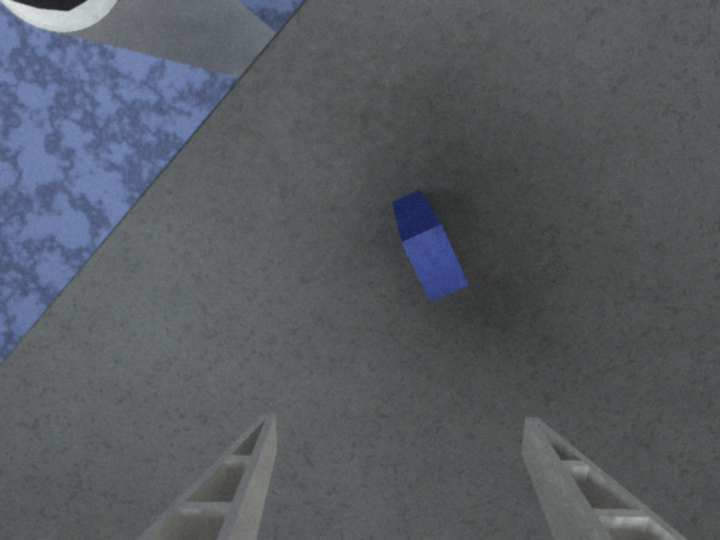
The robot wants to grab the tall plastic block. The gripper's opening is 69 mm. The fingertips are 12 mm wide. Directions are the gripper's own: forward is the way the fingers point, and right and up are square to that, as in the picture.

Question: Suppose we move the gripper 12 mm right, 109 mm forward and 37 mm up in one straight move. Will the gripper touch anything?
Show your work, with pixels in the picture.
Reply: Path of the gripper's tip: (399, 433) to (414, 223)
Height above the table: 235 mm to 125 mm
Nothing is in the way.
Answer: No

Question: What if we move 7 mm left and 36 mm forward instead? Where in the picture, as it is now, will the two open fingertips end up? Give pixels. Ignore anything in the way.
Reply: (274, 369) and (474, 372)

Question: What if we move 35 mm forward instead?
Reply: (293, 371) and (494, 373)

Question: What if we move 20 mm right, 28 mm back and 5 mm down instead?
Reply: (343, 523) and (643, 529)

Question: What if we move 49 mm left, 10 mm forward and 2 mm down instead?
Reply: (119, 414) and (347, 418)
